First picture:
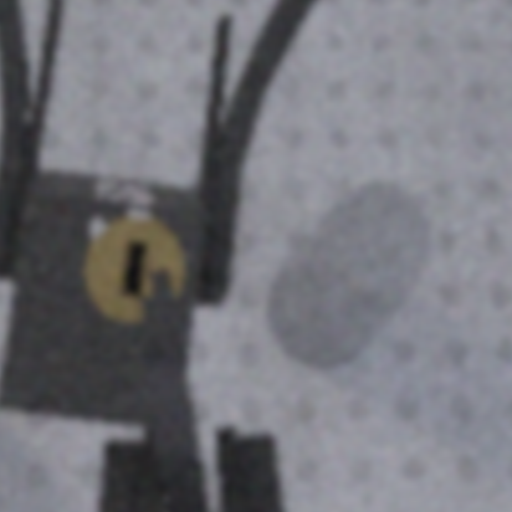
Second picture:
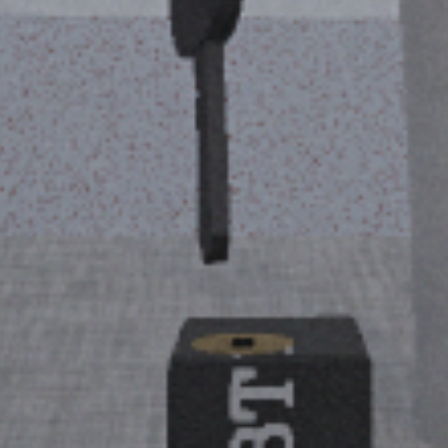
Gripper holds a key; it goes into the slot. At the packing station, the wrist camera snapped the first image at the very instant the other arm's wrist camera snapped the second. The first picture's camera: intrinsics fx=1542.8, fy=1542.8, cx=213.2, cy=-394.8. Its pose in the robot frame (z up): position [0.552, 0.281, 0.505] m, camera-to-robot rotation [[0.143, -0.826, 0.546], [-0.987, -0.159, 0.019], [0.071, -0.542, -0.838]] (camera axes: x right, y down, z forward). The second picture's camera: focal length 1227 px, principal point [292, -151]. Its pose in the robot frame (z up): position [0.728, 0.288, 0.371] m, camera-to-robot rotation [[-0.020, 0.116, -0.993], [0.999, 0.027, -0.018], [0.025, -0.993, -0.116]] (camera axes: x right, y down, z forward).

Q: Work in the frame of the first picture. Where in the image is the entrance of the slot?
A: [134, 268]
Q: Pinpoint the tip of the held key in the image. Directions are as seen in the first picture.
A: [162, 286]
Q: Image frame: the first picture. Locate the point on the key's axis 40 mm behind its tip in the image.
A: [182, 458]
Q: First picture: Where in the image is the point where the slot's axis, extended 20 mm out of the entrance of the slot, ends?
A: [136, 296]
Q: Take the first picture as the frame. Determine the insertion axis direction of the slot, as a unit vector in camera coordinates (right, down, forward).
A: [-0.06, 0.26, 0.96]
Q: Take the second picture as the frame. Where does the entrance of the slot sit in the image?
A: [242, 343]
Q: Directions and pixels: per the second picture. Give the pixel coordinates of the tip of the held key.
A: [215, 262]
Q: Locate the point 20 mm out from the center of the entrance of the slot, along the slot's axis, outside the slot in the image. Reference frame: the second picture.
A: [243, 172]
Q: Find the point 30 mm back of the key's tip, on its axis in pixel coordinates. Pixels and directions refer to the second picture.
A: [206, 24]
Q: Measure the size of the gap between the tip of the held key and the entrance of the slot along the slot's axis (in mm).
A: 9.3 mm
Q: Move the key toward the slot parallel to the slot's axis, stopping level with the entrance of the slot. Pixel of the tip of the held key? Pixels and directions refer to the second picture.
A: [214, 343]
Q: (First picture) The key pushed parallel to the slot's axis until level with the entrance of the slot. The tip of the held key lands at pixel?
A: [160, 274]
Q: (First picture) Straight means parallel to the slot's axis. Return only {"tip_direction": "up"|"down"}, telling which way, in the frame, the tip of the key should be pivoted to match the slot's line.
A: {"tip_direction": "down"}
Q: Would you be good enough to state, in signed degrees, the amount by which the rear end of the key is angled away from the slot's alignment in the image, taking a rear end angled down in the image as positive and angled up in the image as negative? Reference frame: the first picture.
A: +13°
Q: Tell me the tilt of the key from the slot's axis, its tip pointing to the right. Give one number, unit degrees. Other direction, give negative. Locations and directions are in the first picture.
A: -1
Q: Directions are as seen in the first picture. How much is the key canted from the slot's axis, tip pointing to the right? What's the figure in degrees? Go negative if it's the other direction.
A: -1
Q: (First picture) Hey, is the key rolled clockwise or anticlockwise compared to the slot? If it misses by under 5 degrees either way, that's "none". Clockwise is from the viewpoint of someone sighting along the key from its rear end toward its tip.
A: anticlockwise
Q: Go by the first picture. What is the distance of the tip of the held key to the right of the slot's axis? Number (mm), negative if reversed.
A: +3.3
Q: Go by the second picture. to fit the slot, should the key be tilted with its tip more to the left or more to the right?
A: left
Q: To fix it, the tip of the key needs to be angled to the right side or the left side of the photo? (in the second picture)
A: It needs to be angled to the left side.
